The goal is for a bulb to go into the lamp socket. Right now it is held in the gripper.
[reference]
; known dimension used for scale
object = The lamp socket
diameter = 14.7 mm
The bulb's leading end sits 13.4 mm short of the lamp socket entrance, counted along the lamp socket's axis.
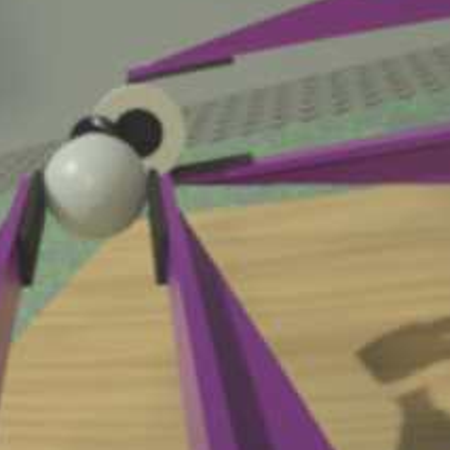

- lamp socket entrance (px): (138, 133)
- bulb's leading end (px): (94, 138)
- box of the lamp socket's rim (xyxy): [112, 108, 163, 159]
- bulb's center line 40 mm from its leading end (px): (96, 210)
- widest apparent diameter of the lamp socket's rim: 52 px
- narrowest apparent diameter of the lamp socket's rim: 51 px
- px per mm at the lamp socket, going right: 3.5
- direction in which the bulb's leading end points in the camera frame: [-0.04, -0.44, 0.89]
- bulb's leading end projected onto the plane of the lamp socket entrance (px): (97, 134)

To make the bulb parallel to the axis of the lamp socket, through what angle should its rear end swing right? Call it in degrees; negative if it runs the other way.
-3

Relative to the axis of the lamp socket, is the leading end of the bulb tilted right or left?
left

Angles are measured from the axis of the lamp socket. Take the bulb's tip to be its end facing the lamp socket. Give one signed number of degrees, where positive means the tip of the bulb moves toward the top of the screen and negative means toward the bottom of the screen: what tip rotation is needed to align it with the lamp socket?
-17

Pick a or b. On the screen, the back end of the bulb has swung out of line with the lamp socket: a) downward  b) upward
a
